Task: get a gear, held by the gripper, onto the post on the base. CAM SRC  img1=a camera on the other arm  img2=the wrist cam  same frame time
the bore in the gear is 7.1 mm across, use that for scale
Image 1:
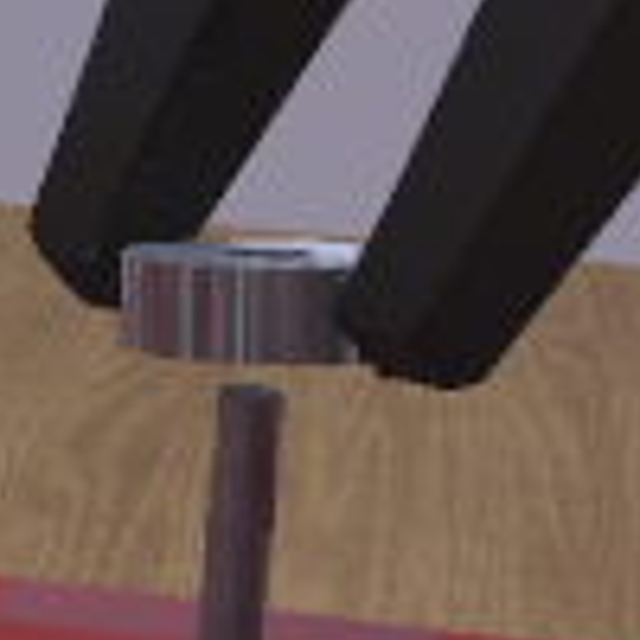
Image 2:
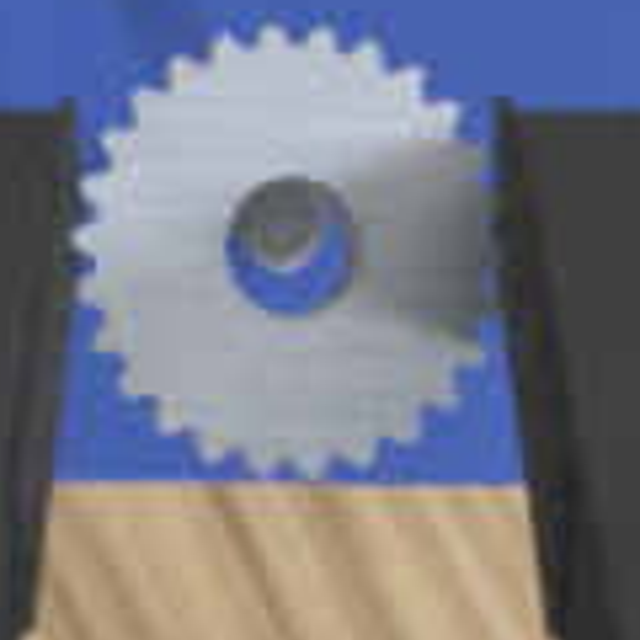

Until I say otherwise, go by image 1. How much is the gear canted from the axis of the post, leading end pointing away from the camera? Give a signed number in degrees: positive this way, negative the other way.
-3
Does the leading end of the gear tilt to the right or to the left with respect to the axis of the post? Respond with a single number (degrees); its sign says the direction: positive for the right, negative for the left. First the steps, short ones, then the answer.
Leading end at [269, 347]
10 mm back along its center line: [270, 218]
If it were straight, that would be at [280, 220]
The difference has a component of 10.0 px to the left
At about 13.31 px/mm, that's 10.0 / 13.31 = 0.8 mm
Its back end leans asin(0.8 / 10) = 5° that way, so its leading end points to the right
Answer: 5
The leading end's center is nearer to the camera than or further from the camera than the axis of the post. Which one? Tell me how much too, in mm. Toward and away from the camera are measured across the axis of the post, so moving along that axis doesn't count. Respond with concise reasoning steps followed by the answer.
Leading end at [269, 347], post at [251, 389]
Gap along the axis ≈ 3.2 mm
Pushed straight on, it lands at [265, 387]
Its miss has a component of 3.4 px further from the camera
Scale that way ≈ 2.53 px/mm
Offset = 3.4 / 2.53 = 1.3 mm
Answer: further, 1.3 mm
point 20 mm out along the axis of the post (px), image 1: [273, 133]
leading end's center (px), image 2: [279, 248]
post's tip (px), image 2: [279, 218]
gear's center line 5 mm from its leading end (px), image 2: [288, 247]
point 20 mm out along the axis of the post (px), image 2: [278, 205]
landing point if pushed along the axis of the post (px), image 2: [279, 249]
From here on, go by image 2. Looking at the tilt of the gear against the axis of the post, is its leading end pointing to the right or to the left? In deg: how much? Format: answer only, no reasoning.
left, 6 degrees
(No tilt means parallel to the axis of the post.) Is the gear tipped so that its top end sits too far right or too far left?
right
